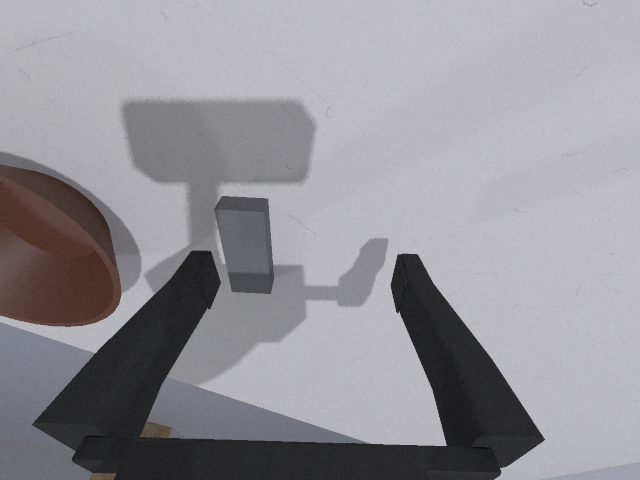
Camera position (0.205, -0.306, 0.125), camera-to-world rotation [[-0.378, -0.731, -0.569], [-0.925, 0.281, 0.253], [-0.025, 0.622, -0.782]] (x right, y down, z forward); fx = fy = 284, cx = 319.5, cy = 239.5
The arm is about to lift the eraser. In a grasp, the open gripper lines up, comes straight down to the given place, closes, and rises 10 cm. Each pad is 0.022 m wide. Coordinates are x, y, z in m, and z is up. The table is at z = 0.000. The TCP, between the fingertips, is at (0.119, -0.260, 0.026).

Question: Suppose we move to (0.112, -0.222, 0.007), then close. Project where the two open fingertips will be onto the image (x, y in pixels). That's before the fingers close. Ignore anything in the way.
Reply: (179, 269) and (326, 271)

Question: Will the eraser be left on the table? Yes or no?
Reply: No

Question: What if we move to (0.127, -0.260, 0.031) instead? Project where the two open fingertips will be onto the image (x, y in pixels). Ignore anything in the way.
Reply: (203, 263) and (391, 266)

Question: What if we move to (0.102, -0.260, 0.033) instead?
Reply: (232, 301) and (404, 304)

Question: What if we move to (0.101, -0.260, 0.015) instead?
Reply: (241, 274) and (397, 277)
